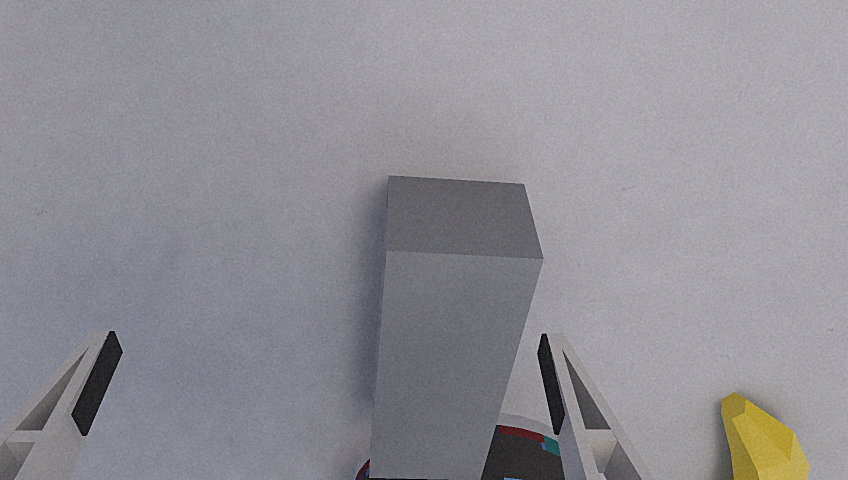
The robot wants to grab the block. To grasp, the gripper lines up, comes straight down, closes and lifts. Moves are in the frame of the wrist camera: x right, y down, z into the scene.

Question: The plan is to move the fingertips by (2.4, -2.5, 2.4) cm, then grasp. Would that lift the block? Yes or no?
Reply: No

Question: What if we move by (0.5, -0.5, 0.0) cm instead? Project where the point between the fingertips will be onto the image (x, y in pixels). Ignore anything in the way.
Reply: (363, 310)

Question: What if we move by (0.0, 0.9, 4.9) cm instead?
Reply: (361, 348)
